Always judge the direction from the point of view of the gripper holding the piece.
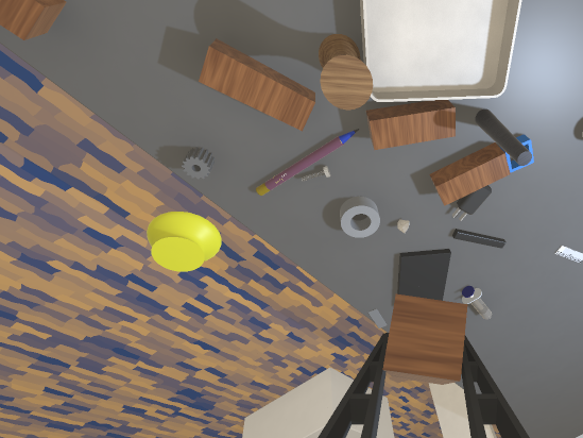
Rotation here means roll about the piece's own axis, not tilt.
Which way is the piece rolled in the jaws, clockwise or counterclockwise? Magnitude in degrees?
7.9 deg clockwise

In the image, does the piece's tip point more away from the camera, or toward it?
away
